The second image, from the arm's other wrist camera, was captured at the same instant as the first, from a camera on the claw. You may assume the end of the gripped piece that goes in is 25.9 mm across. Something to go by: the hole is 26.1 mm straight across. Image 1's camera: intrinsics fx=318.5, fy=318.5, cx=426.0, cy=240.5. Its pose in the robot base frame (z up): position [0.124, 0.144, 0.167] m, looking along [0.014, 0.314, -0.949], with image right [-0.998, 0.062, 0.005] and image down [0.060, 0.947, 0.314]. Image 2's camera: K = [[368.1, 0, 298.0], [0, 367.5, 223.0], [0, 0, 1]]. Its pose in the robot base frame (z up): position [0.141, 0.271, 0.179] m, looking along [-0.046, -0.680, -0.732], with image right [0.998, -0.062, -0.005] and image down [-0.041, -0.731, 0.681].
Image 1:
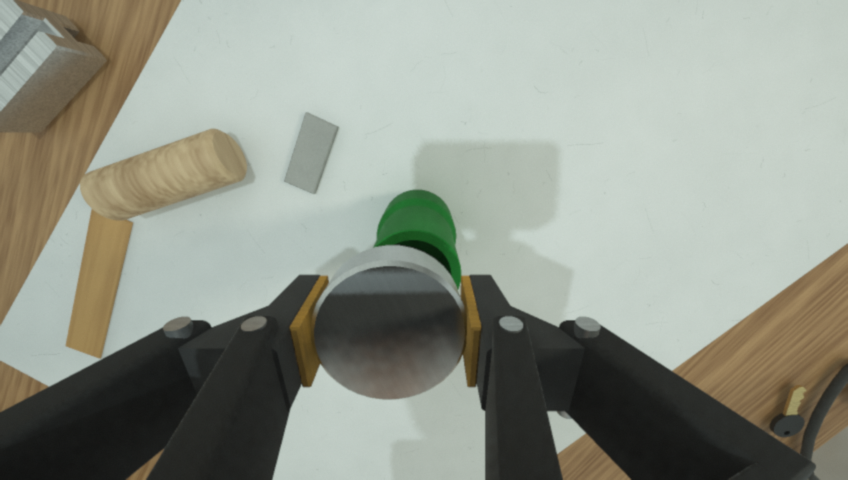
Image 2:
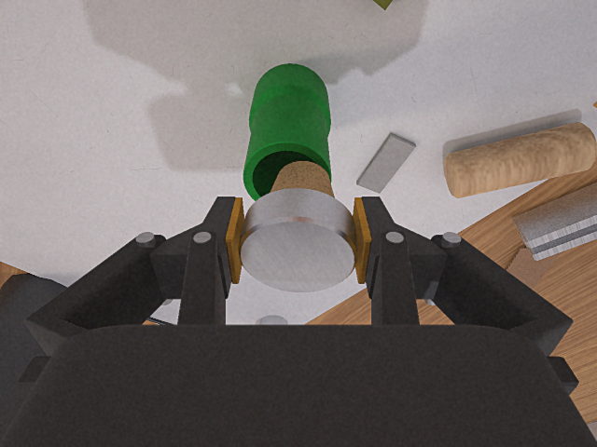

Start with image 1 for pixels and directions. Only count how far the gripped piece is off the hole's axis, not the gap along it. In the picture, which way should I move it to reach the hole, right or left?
right
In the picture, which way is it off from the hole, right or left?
left
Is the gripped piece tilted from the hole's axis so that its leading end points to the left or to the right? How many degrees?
left, 2.7°
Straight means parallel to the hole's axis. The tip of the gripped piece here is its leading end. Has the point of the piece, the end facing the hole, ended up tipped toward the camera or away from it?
Away from it
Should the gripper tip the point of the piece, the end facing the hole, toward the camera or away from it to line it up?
Toward the camera
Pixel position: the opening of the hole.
(413, 276)
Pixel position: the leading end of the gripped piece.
(395, 277)
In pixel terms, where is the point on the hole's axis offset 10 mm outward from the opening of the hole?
(412, 289)
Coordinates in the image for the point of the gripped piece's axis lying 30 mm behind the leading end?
(391, 321)
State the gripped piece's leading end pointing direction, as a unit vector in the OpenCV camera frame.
[-0.06, -0.26, 0.96]
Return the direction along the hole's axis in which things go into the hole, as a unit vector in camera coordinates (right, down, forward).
[-0.01, -0.31, 0.95]
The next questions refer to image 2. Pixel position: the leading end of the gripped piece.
(303, 182)
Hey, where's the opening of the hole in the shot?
(287, 180)
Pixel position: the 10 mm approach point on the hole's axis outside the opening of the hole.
(286, 197)
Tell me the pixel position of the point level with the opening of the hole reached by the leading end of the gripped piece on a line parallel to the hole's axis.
(303, 181)
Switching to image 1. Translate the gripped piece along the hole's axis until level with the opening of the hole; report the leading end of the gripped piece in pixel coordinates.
(396, 275)
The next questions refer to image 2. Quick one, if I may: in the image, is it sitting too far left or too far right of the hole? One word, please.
right
